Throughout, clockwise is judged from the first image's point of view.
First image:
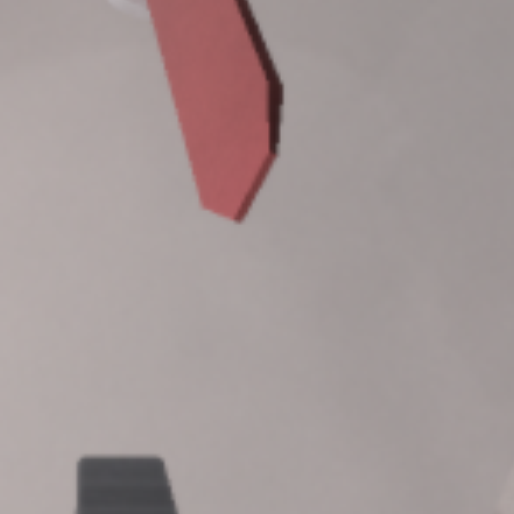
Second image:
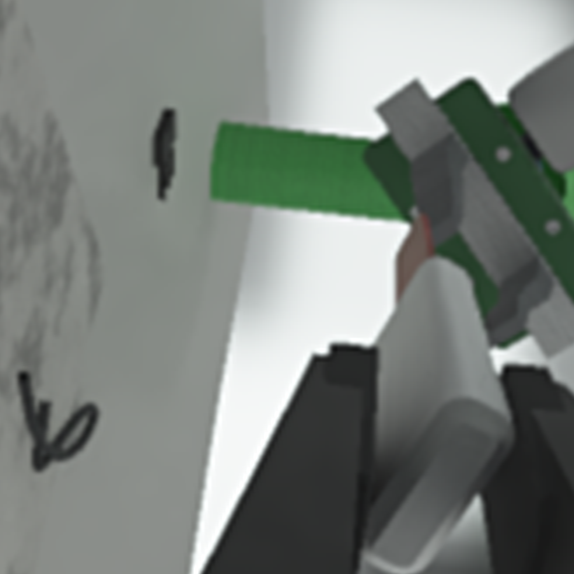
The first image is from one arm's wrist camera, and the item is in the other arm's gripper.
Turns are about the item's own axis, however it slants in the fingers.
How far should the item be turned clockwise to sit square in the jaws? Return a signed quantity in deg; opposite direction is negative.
23

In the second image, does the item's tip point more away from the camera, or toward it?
away
